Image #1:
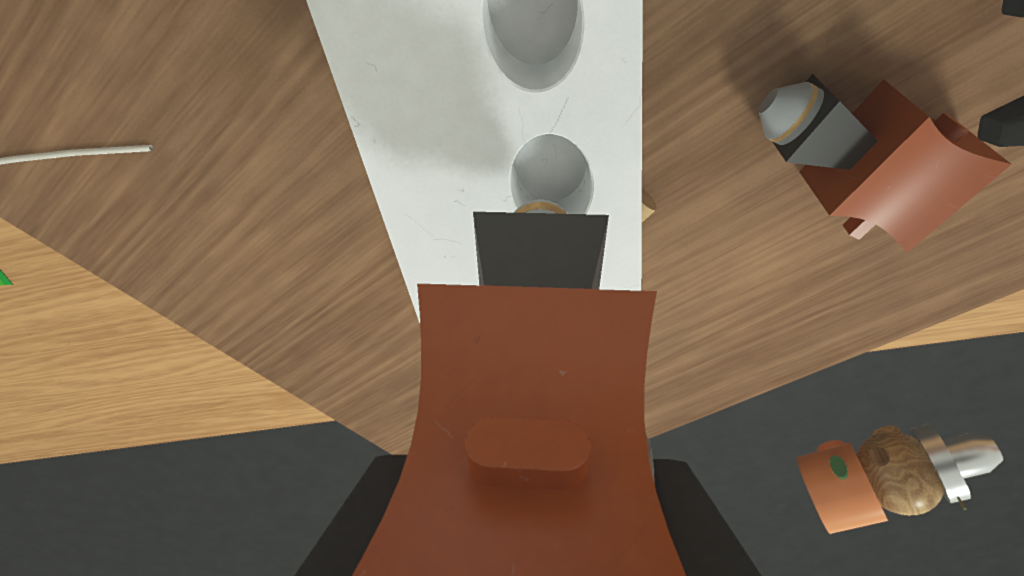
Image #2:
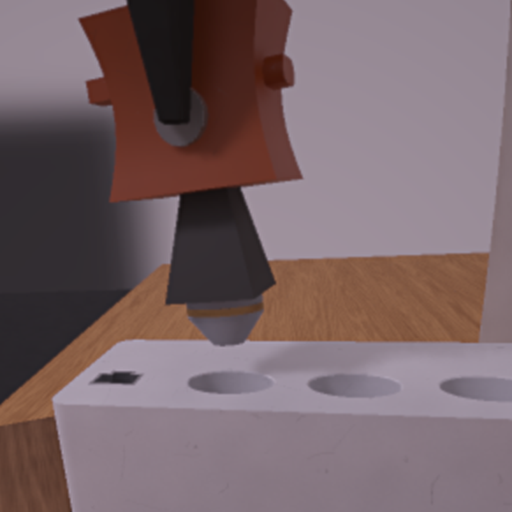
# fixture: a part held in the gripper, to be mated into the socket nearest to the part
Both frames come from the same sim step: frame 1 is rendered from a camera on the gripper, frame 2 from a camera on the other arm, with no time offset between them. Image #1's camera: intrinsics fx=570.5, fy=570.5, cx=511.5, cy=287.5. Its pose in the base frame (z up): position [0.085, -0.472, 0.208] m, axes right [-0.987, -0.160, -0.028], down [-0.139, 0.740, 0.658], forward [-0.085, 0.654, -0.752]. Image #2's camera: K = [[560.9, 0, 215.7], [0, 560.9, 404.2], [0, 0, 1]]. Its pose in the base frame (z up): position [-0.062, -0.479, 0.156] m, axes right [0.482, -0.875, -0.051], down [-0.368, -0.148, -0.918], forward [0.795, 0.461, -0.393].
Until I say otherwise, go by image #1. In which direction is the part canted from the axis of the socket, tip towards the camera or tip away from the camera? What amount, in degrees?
towards, 5°
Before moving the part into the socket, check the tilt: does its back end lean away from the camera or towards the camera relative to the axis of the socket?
away
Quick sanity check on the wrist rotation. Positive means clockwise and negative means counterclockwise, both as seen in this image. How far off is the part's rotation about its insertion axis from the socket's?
7°
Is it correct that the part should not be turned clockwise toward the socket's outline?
Yes
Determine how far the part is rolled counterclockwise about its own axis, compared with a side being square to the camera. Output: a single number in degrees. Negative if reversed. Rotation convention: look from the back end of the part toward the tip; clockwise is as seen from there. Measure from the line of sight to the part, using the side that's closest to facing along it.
1
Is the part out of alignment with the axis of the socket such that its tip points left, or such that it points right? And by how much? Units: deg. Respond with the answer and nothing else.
right, 2°
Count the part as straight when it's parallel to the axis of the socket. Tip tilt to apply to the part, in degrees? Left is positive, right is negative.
+2°
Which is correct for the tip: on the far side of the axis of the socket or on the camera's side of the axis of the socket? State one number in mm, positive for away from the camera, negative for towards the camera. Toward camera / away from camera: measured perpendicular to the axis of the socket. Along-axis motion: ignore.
0.7
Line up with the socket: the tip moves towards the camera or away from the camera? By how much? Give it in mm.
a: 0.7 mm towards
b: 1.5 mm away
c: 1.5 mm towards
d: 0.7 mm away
a
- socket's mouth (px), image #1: (551, 187)
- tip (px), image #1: (541, 217)
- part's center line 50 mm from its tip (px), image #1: (531, 434)
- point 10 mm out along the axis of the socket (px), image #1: (552, 212)
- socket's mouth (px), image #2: (230, 381)
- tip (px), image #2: (228, 343)
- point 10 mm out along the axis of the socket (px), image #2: (229, 347)
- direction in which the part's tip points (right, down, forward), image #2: [0.12, 0.94, 0.33]
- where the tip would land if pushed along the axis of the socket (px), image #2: (230, 378)
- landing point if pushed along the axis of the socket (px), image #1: (540, 190)
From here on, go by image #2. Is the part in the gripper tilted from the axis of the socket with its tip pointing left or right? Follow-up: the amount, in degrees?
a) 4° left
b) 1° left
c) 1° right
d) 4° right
d
